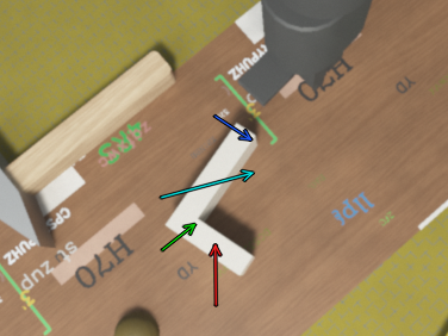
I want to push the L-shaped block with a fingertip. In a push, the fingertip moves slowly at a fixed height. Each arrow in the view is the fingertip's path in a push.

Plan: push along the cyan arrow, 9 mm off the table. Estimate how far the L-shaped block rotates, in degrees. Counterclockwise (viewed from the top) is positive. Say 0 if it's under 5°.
-28
